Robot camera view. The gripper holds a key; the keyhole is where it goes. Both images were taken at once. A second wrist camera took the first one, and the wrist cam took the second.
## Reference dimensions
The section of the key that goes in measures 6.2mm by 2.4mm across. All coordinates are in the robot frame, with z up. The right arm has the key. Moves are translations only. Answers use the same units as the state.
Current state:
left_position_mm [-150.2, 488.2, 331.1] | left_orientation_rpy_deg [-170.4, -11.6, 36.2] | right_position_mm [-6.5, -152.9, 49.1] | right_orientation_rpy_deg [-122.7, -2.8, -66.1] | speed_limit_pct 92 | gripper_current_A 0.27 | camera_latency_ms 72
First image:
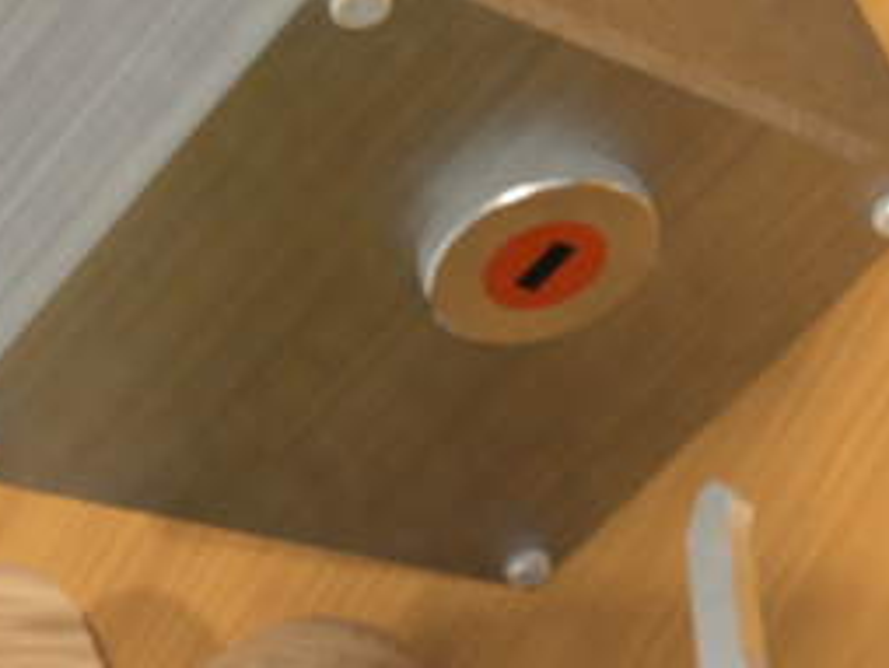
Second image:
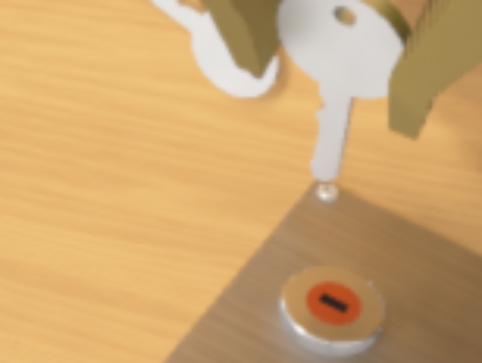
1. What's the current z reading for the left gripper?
331.1
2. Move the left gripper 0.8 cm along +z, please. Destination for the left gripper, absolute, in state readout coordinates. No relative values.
[-150.2, 488.2, 339.1]
